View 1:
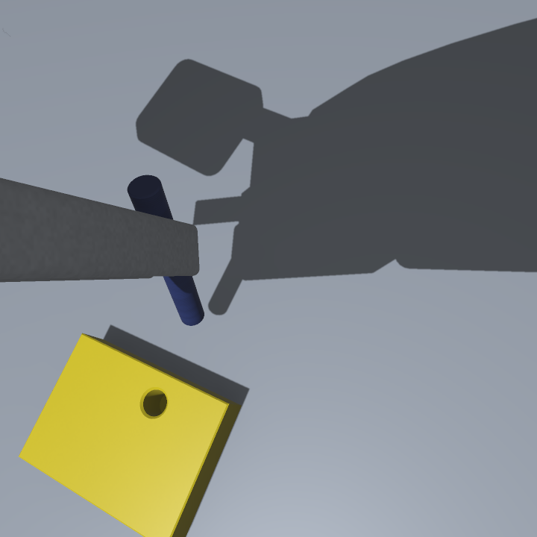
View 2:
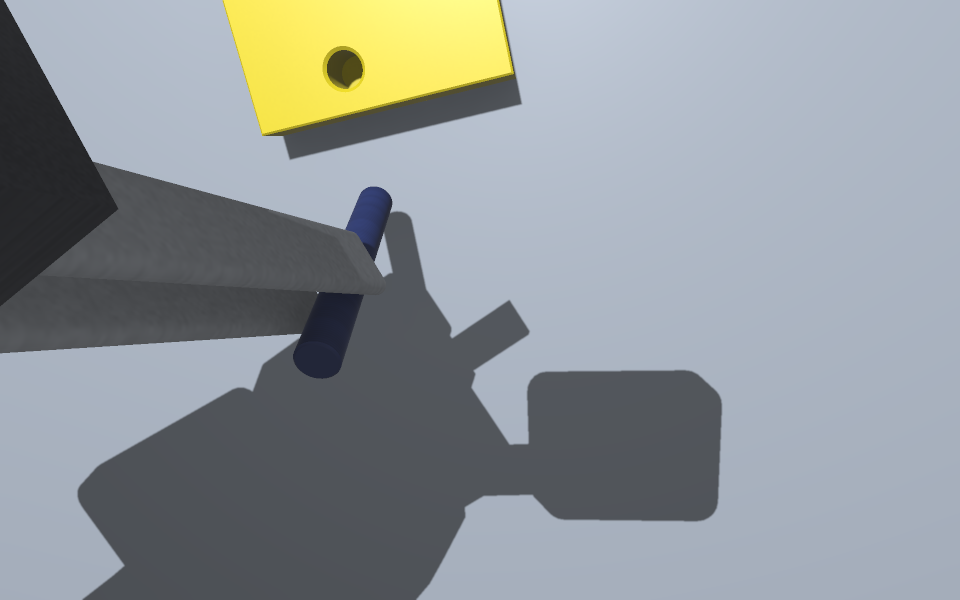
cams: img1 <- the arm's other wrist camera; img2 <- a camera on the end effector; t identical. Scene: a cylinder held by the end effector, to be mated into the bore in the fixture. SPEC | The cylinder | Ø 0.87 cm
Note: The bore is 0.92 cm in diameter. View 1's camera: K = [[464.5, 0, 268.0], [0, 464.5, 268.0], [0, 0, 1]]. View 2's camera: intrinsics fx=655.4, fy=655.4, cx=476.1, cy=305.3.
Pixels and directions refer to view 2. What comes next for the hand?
Swing the cylinder's tail end 20.3 degrees toward the top of the picture and 2.5 degrees away from the viewer, pivoting on its tip. Move the cylinder 33 mm toward the top of the picture and 6 mm away from the viewer. Then guide it straight in.
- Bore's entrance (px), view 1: x=153, y=402
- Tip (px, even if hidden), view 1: x=192, y=316
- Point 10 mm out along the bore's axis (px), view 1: x=140, y=401
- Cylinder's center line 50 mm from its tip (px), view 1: x=158, y=223
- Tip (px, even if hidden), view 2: x=375, y=201
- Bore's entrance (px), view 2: x=343, y=69
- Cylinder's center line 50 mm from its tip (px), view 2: x=334, y=314
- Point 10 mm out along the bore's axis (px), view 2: x=331, y=65
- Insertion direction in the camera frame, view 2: [0.09, -0.26, 0.96]
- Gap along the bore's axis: 2 mm
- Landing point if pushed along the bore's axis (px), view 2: x=377, y=200
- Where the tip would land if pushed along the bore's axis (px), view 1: x=194, y=316

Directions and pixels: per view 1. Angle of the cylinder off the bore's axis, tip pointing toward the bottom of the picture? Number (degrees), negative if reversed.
20.0

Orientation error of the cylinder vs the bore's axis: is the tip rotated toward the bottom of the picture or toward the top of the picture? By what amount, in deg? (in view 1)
Down, 20.0 degrees
